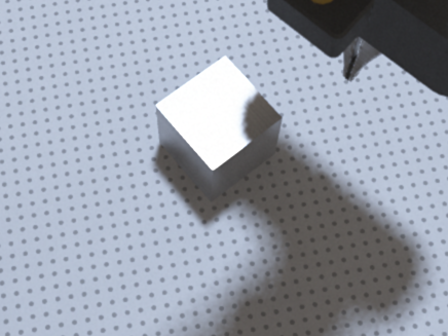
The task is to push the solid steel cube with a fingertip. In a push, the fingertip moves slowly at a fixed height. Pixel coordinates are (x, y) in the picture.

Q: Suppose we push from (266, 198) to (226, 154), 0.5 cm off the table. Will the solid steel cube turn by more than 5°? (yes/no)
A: no
